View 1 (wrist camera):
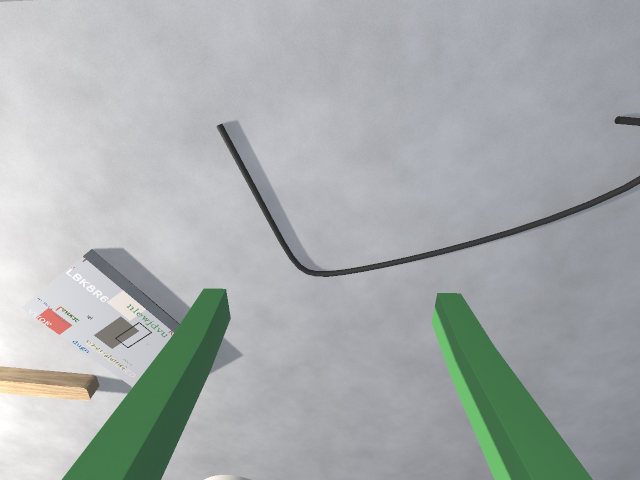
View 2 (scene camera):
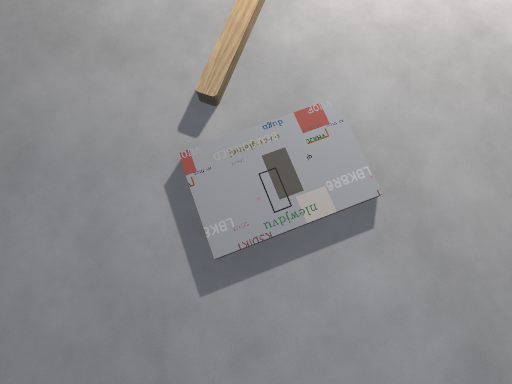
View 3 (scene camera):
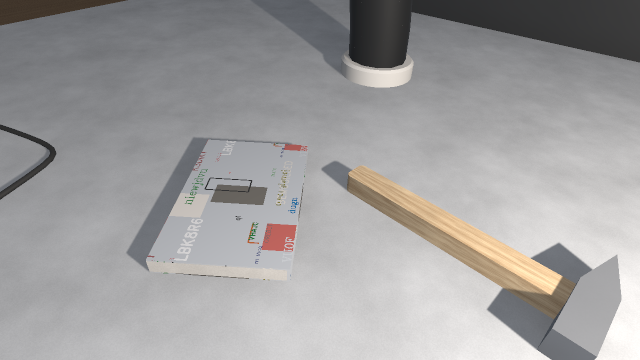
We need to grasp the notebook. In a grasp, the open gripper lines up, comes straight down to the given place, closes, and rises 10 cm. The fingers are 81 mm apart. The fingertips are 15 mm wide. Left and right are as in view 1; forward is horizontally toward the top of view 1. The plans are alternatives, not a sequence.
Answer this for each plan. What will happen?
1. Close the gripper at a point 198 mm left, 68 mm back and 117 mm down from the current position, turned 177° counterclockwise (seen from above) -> It slips out as the fingers close.
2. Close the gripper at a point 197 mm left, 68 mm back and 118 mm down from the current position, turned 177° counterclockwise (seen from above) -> It slips out as the fingers close.
